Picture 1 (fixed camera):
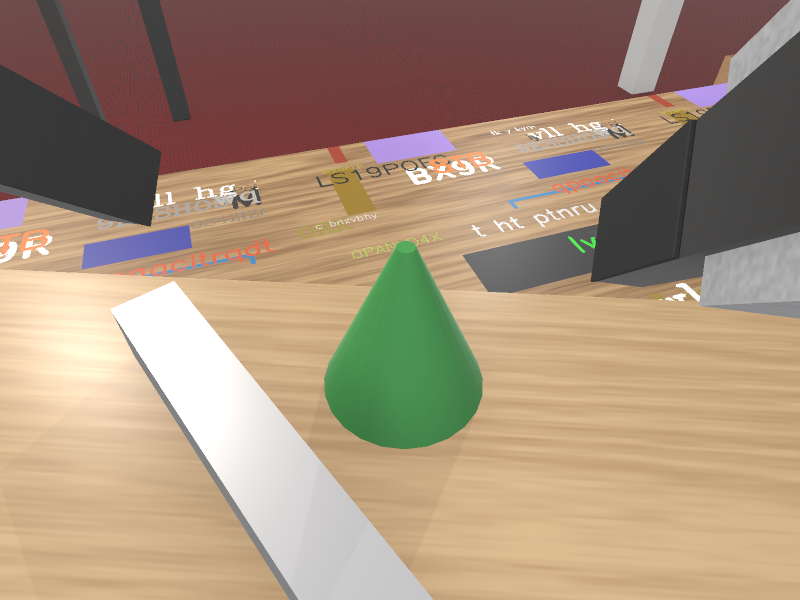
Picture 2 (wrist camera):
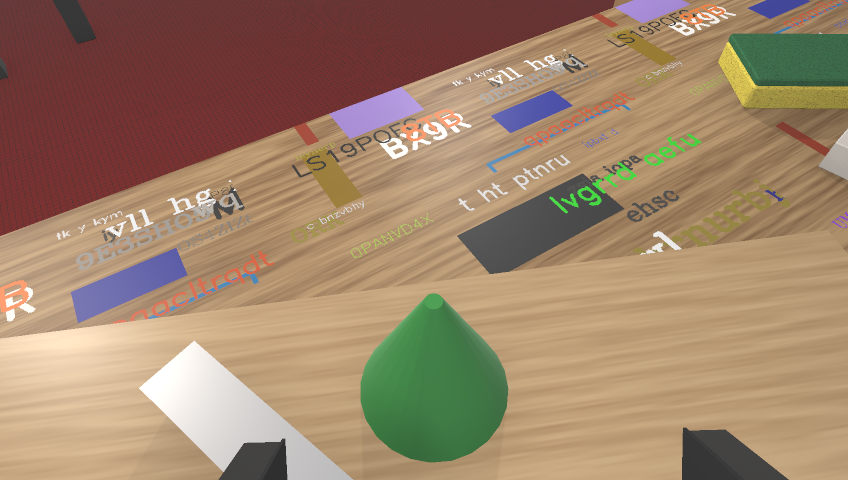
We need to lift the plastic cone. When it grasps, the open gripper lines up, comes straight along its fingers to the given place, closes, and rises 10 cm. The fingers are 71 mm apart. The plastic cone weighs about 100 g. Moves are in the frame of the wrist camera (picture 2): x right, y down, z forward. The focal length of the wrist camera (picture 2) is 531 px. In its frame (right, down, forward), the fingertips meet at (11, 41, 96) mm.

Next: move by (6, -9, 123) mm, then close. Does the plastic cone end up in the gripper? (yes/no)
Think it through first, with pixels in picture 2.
Open fingertips: (378, 320) and (551, 315)
Their height above the table: 55 mm
Way in: clear.
The fingers overlap it by 19 mm from their tips.
Width at the pads: 27 mm
Once gripped, the pads press on it about 25° from head-on.
Weight: about 100 g
Center of mass: (433, 366)
The pads can hold that.
Answer: yes

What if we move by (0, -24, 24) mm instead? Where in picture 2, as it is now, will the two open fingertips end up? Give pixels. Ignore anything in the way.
(314, 317) and (630, 309)

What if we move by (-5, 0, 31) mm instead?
(300, 415) and (599, 407)

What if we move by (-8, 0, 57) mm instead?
(311, 385) and (559, 378)

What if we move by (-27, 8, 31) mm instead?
(206, 449) and (503, 440)

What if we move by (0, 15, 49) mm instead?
(333, 448) and (594, 441)
